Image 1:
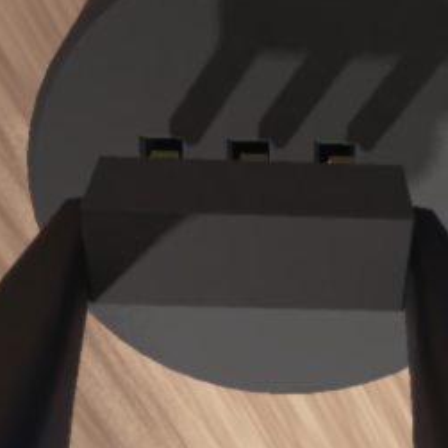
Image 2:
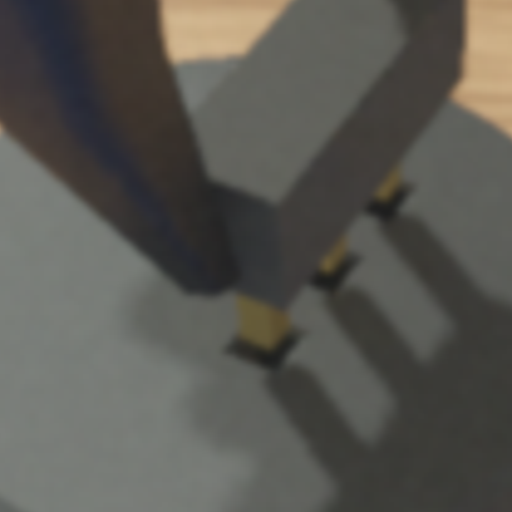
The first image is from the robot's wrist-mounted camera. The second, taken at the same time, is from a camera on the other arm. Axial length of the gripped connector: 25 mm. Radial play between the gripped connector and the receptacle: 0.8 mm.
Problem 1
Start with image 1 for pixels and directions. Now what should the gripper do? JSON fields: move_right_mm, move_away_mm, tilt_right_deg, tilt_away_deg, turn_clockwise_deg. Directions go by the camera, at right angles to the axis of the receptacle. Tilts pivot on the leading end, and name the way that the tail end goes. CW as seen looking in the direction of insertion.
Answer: {"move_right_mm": -0.5, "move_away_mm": 0.3, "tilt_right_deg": 0, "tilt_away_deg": 0, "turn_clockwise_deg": 0}
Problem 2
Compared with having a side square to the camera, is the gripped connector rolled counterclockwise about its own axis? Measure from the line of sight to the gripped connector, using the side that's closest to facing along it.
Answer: Yes
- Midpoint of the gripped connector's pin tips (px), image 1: (254, 166)
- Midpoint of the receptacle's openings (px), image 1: (250, 160)
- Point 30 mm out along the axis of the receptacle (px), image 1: (242, 278)
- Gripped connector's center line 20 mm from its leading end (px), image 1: (249, 241)
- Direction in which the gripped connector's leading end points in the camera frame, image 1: [-0.02, -0.54, 0.84]
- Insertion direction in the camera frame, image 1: [-0.02, -0.54, 0.84]
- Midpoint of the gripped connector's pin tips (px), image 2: (323, 254)
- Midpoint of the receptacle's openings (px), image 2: (324, 267)
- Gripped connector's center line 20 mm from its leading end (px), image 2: (318, 99)
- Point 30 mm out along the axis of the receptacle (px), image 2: (316, 27)
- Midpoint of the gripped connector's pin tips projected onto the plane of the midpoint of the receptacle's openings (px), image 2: (324, 271)
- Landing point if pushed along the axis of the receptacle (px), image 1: (254, 158)
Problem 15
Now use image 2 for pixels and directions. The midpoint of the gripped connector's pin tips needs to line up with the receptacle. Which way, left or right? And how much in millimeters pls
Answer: Right, 0.1 mm
